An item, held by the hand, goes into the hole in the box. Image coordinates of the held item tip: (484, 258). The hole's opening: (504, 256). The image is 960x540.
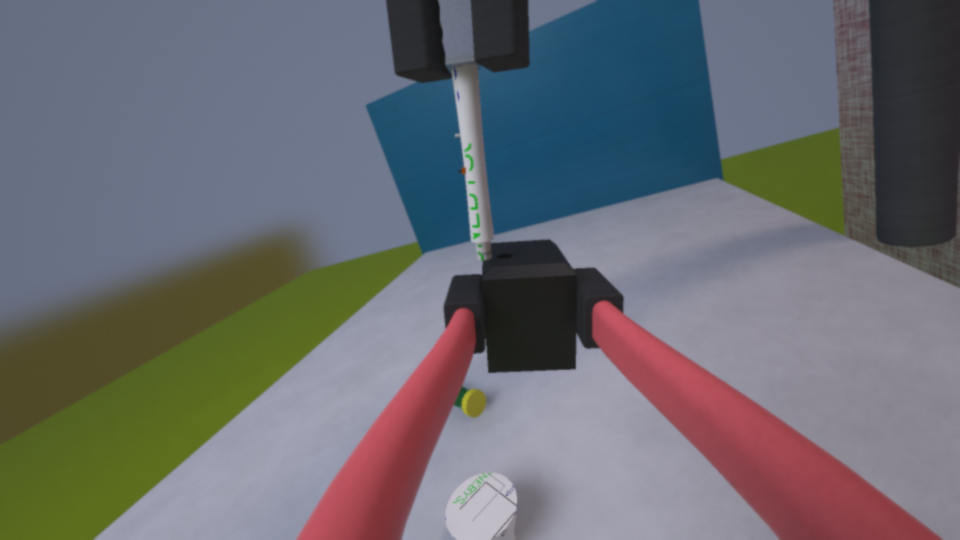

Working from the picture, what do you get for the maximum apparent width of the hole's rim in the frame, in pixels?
16 px

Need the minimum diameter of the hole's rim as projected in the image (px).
5 px

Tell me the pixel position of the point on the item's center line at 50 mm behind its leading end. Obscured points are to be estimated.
(460, 34)

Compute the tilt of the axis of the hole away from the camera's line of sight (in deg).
73 degrees

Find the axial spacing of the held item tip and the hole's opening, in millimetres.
1 mm

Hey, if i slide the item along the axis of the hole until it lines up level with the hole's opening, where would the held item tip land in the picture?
(484, 261)

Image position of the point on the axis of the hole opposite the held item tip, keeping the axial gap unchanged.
(504, 253)

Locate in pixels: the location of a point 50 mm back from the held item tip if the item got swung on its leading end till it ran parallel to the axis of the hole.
(469, 34)

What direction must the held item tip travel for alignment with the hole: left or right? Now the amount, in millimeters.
Right, 5 mm

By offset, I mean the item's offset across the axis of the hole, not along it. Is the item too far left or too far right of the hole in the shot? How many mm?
Left, 5 mm

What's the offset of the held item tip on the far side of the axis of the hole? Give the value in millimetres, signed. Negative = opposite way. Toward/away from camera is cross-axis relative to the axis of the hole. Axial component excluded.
-3

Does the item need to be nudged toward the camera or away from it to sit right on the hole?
Away from it

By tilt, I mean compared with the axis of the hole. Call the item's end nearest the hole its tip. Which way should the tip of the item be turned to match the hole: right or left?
Left

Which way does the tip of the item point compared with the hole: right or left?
Right
